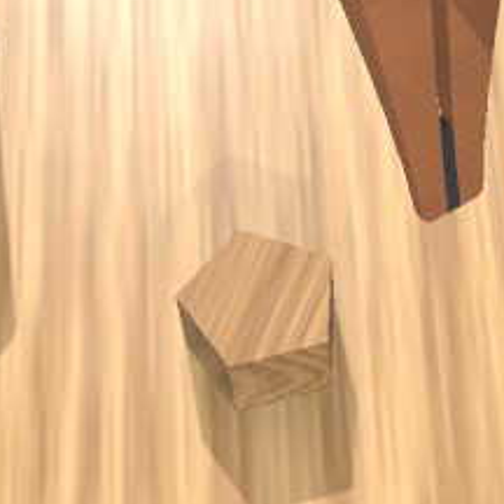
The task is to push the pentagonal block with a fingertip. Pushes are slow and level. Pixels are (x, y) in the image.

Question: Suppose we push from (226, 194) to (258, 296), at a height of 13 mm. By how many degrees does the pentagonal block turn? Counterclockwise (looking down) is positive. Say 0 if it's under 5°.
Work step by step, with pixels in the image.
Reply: In the image, it goes mostly down.
The center of mass is at (263, 322). Projected to the push's height, it's at (263, 317).
The push's line passes through the center of mass.
Pushing down, through the center of mass, slides it with almost no turn.
Answer: 0
